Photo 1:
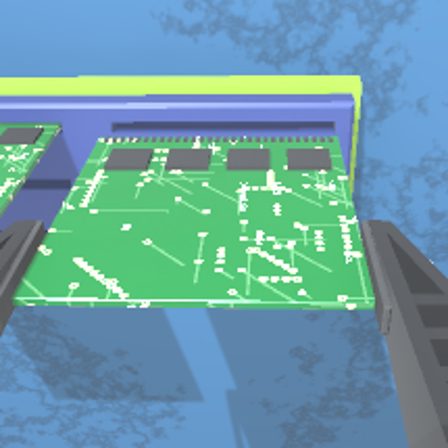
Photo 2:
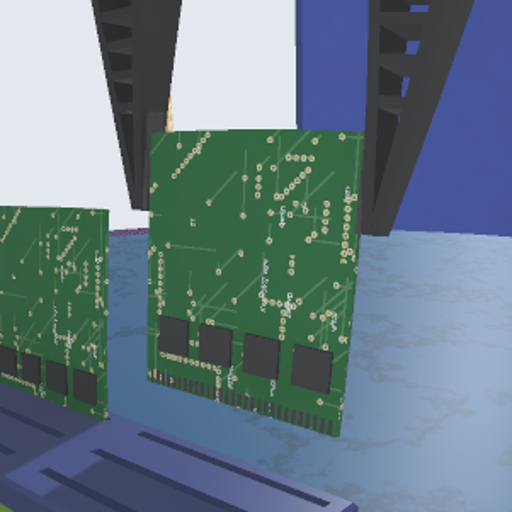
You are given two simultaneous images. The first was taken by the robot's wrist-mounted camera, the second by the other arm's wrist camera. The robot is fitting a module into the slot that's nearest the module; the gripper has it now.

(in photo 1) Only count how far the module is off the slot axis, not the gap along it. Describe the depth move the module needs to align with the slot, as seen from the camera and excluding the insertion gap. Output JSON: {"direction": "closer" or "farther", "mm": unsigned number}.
{"direction": "farther", "mm": 2.9}
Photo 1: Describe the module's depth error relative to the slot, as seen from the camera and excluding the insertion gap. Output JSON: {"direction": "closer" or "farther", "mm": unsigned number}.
{"direction": "closer", "mm": 2.9}
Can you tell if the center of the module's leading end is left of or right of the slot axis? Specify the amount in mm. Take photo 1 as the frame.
left, 0.9 mm
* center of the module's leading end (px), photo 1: (217, 139)
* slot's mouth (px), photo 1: (222, 127)
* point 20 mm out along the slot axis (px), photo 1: (218, 157)
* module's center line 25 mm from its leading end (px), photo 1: (210, 184)
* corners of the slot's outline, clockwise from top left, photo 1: (110, 122), (335, 121), (335, 132), (112, 133)
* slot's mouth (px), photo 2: (224, 465)
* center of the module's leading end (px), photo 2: (234, 405)
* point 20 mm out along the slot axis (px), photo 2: (229, 391)
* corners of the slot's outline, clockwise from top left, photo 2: (136, 434), (144, 431), (331, 502), (324, 507)
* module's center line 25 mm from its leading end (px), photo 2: (239, 308)
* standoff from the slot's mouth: 15.5 mm
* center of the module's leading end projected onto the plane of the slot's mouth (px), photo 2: (230, 461)
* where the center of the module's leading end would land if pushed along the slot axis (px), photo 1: (220, 117)
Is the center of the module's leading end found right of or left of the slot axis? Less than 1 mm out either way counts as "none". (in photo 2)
right
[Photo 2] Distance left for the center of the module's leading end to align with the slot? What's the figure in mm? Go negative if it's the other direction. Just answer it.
1.4
